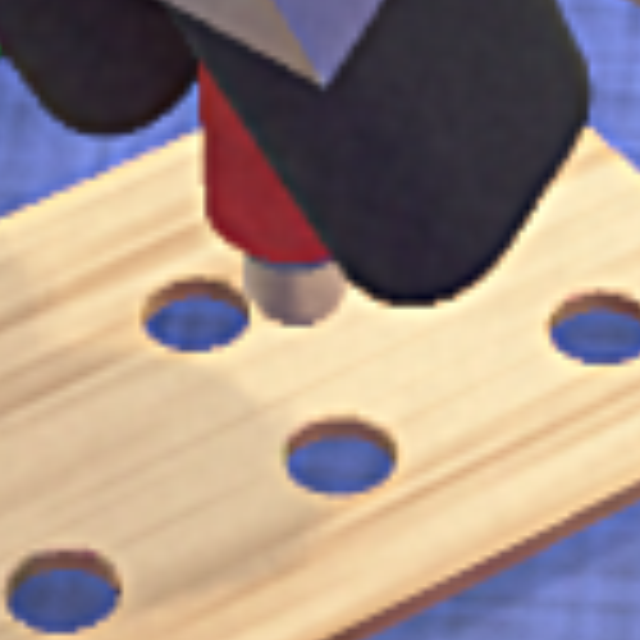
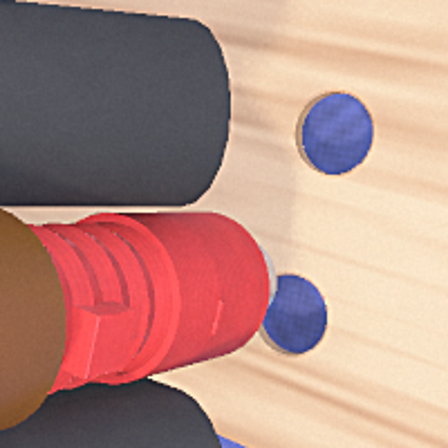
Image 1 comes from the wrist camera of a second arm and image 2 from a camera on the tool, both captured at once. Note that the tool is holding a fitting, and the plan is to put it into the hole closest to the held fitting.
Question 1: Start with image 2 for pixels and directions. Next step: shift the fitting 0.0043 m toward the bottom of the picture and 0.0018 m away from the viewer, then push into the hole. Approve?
Yes. It's already straight, so go ahead.
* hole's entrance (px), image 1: (339, 454)
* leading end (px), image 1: (297, 297)
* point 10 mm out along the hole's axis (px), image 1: (337, 342)
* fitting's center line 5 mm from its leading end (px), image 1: (295, 238)
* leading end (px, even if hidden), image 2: (246, 278)
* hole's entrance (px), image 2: (288, 314)
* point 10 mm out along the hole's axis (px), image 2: (243, 325)
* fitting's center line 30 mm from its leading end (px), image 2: (39, 308)
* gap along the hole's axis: 0.0110 m
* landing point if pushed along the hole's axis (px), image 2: (295, 271)
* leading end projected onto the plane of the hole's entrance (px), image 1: (300, 420)
